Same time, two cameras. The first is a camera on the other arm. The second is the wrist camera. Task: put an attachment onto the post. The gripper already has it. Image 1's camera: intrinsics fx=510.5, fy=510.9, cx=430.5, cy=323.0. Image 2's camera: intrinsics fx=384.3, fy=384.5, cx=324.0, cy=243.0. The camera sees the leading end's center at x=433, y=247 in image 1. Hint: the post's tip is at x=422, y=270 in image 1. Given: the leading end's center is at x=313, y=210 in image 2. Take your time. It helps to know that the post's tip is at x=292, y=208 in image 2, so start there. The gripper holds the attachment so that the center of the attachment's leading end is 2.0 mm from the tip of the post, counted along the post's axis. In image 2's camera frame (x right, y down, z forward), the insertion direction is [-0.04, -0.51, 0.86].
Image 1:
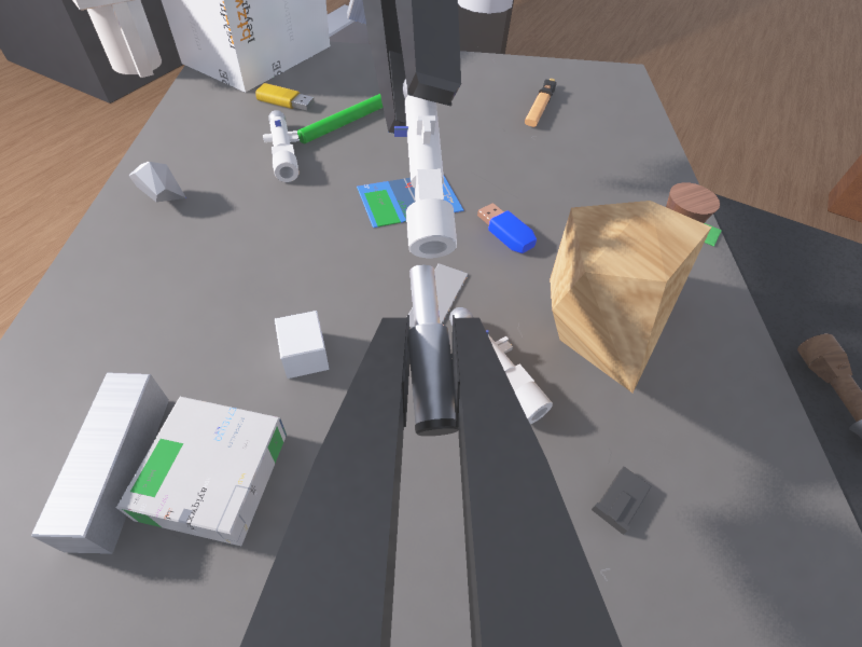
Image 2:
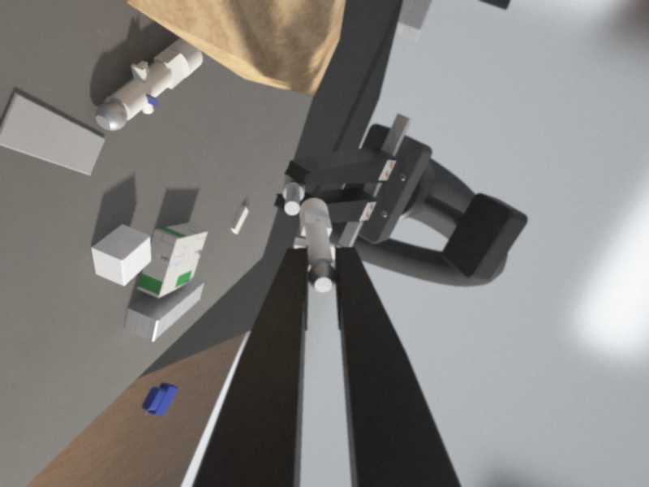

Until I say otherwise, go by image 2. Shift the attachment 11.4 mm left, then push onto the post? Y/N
No. Swing the attachment's tail end 3 degrees left, pivoting on its leading end. Then make that move, and slide it straight on.
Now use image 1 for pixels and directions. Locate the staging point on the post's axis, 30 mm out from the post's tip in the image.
x=414, y=193
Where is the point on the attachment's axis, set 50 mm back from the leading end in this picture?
x=421, y=114
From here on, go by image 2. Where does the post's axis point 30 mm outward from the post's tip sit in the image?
x=289, y=235
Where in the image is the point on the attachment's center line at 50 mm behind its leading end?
x=320, y=262
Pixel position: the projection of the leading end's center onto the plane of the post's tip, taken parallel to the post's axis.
x=313, y=209
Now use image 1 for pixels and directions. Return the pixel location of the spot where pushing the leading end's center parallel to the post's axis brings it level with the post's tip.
x=433, y=253
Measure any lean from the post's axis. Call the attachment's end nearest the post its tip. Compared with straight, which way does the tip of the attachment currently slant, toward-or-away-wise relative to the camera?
Away from the camera
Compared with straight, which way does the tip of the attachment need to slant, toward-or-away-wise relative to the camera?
Toward the camera
